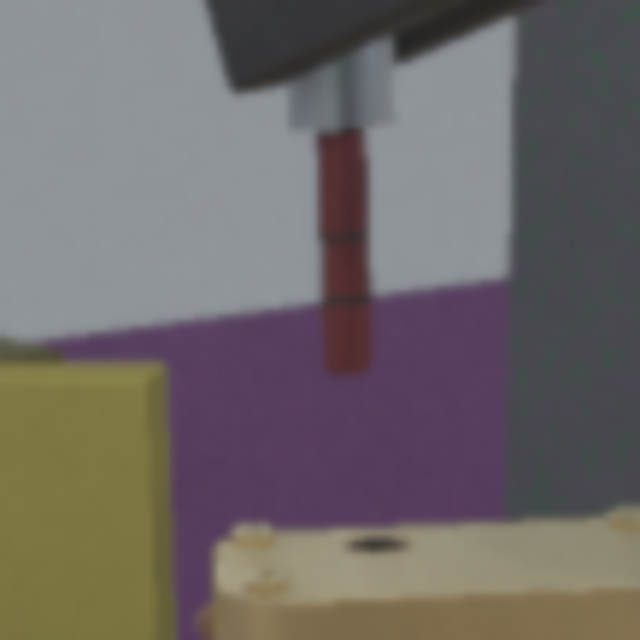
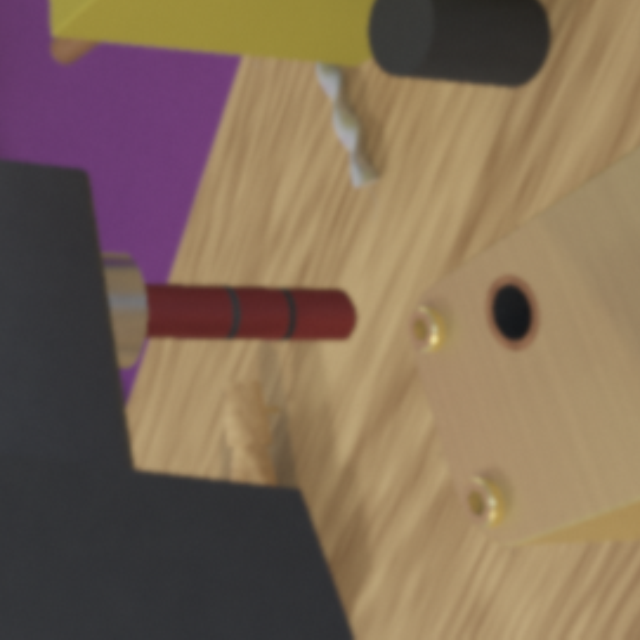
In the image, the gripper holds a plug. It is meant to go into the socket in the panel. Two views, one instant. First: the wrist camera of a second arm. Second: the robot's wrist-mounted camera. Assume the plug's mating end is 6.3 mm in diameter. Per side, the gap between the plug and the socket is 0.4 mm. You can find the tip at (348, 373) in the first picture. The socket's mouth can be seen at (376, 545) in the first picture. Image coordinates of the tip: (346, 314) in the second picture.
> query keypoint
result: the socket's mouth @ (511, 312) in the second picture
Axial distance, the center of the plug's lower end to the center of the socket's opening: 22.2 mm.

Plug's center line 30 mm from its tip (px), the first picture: (341, 125)
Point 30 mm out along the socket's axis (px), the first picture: (375, 310)
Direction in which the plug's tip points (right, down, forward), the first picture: [0.07, 0.93, 0.36]
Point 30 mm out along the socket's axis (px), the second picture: (307, 306)
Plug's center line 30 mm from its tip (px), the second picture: (123, 310)
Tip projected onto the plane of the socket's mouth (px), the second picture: (493, 318)
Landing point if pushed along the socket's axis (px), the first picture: (349, 545)
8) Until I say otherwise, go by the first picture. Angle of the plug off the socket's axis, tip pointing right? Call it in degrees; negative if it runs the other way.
1
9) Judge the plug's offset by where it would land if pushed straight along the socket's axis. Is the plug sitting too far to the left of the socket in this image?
Yes
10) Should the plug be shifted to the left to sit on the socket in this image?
No
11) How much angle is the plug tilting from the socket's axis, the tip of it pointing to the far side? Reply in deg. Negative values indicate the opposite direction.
0
